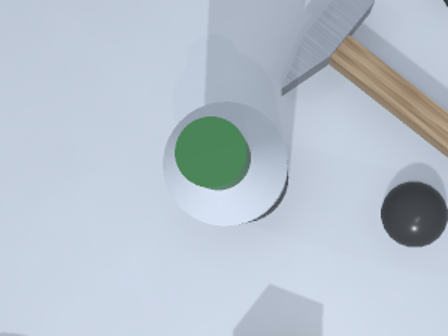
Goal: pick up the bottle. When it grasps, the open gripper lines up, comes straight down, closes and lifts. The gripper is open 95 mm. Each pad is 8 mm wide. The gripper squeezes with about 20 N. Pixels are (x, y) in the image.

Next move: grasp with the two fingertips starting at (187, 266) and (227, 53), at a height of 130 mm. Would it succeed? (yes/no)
yes
